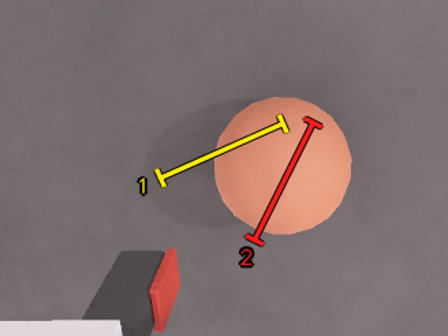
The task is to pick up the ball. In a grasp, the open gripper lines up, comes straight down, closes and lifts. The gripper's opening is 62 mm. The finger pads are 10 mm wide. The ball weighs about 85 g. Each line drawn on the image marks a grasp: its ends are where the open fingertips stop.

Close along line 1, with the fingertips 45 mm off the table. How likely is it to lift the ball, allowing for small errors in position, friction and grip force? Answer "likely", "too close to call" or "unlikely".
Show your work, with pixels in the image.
Open fingertips: (160, 178) and (282, 123)
Way in: a finger hits the ball at (287, 140).
Answer: unlikely
